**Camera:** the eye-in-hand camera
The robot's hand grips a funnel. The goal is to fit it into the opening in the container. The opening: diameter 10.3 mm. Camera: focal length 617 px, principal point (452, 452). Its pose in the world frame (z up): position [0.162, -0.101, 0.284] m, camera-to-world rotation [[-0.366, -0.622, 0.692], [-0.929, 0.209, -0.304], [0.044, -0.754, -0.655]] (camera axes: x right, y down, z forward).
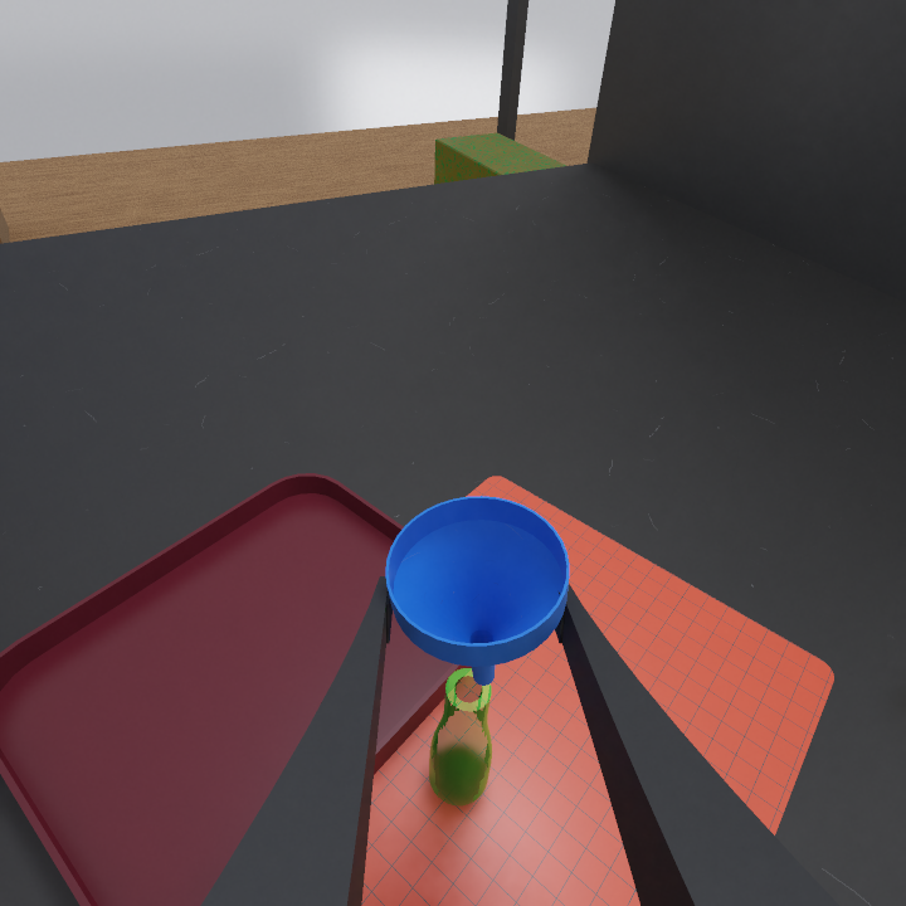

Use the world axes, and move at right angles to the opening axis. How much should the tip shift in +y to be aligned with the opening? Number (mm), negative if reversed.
2

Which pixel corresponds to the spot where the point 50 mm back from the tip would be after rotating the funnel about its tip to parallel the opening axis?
(497, 585)

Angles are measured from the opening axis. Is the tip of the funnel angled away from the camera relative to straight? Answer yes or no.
yes

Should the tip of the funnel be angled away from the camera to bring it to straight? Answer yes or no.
no

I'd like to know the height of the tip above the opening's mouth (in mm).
17 mm

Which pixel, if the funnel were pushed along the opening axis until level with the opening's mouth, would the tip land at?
(480, 700)

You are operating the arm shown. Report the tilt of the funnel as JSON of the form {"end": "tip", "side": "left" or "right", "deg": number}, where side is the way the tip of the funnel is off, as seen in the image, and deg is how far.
{"end": "tip", "side": "right", "deg": 6}

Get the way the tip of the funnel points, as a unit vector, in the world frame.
[-0.01, -0.11, -0.99]

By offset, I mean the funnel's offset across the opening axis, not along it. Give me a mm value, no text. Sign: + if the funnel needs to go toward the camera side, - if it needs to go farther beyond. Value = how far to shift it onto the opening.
-3

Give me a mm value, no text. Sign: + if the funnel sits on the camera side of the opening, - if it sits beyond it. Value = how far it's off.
3

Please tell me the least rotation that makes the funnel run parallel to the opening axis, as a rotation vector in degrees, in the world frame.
[6, -1, 0]

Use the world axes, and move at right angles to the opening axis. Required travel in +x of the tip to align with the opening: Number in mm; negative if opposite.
5

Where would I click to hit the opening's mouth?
(468, 689)

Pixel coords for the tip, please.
(483, 675)

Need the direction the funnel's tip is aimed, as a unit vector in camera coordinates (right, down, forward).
[0.06, 0.73, 0.68]
